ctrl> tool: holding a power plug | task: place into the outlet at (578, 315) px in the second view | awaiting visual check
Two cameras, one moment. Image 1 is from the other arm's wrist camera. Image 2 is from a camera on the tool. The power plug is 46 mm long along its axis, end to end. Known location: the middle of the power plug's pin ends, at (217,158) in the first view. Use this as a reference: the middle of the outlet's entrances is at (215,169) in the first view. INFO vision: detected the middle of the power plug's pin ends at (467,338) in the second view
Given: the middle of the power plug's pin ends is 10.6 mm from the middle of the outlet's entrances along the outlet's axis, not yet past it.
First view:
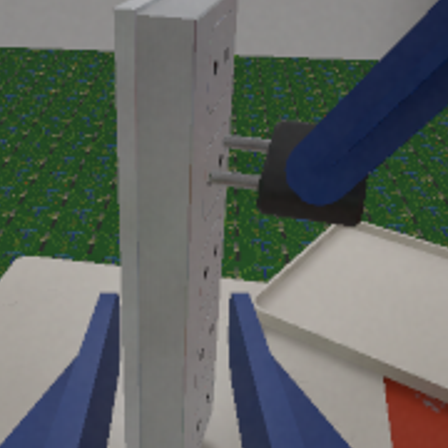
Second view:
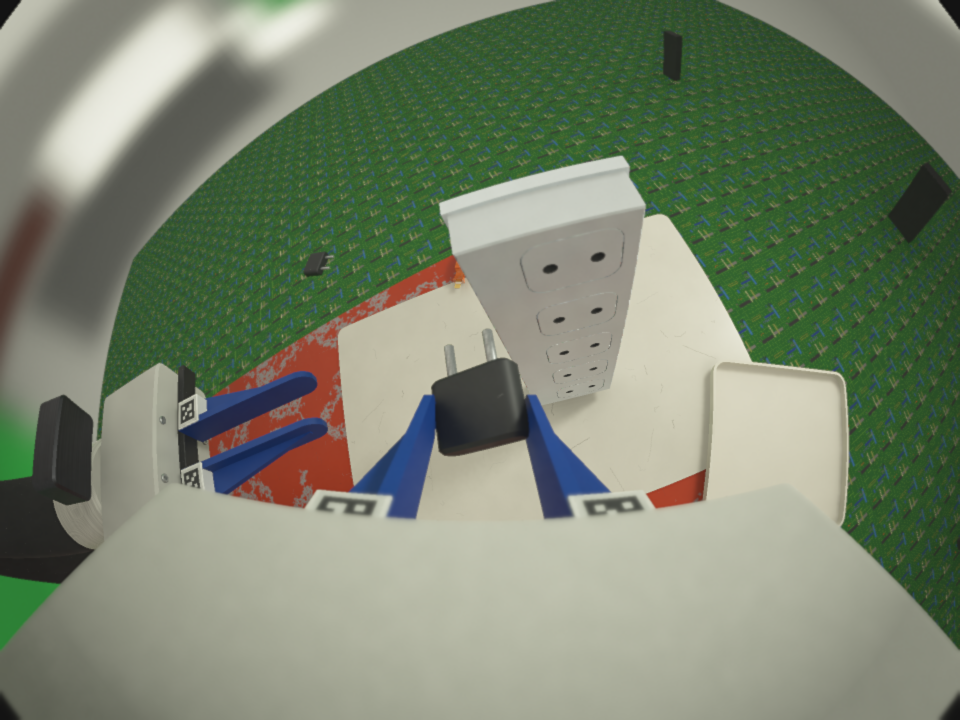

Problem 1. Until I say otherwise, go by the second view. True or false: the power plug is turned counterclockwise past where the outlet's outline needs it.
True

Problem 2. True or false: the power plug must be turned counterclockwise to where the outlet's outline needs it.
False

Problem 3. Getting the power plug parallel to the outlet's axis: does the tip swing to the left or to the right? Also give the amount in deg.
0 degrees

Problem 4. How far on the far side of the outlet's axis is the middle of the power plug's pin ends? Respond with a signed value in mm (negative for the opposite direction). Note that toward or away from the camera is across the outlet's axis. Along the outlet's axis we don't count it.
-23.9

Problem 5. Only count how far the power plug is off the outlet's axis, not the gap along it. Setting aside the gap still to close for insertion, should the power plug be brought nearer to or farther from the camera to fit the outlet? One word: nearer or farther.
farther

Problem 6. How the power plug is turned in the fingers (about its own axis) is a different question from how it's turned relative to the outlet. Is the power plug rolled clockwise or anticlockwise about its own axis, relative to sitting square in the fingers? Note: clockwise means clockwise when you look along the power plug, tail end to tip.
anticlockwise
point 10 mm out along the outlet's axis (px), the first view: (240,172)
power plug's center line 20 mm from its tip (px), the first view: (280,166)
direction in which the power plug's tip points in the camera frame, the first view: [-0.96, -0.15, 0.23]
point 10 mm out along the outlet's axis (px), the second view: (583,333)
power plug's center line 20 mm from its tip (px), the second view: (474,383)
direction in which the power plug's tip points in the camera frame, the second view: [-0.15, -0.91, 0.39]
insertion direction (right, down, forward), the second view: [-0.15, -0.91, 0.39]
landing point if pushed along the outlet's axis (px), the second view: (463,316)
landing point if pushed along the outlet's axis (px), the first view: (185,154)
